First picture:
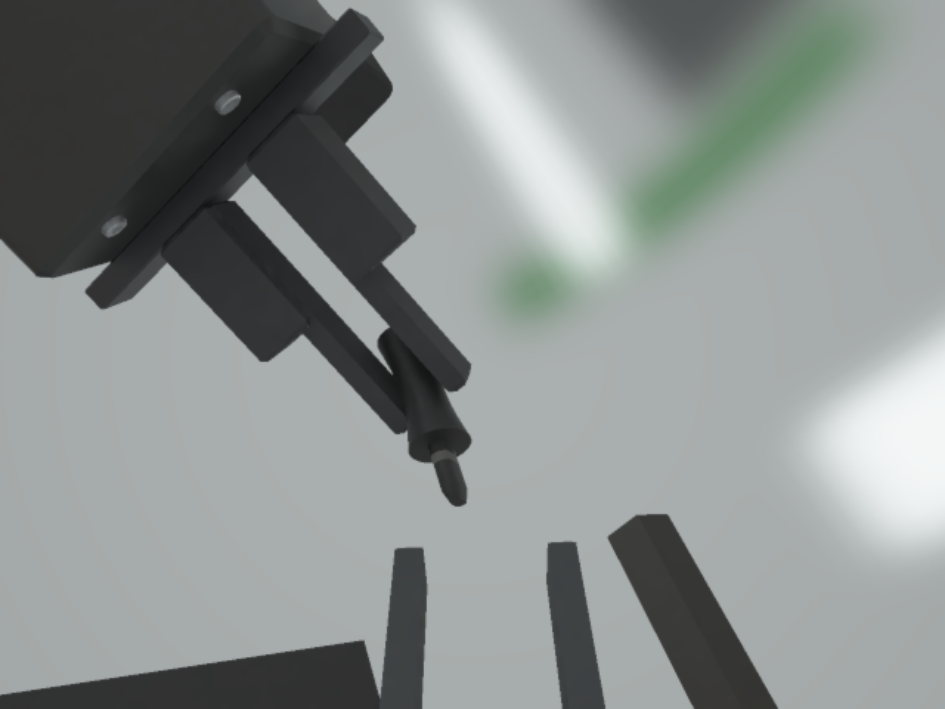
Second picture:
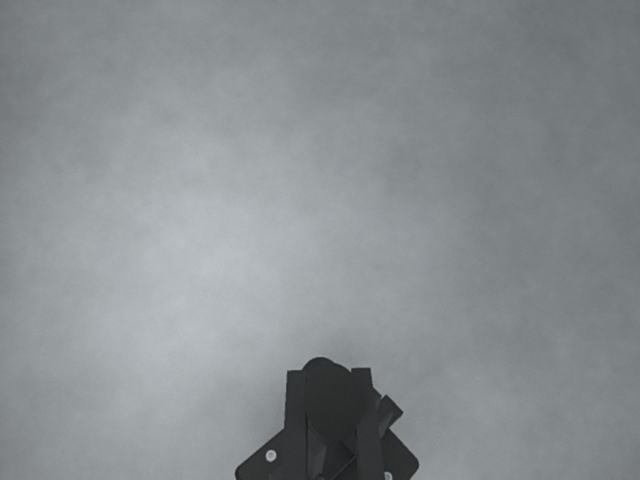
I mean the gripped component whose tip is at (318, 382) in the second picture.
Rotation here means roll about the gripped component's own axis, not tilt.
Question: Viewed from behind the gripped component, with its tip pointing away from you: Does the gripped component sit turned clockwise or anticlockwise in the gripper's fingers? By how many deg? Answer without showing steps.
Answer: 10° anticlockwise
